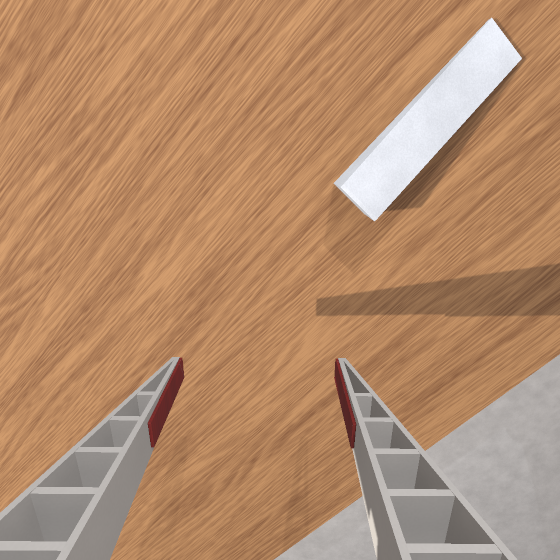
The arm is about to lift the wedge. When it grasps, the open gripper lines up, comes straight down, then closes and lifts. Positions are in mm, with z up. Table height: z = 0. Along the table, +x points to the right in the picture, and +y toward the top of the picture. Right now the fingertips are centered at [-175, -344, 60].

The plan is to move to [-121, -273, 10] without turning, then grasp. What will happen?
It slips out as the fingers close.

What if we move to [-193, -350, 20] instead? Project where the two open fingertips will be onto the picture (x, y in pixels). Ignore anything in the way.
[169, 338] and [293, 338]

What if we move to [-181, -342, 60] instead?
[170, 363] and [321, 364]
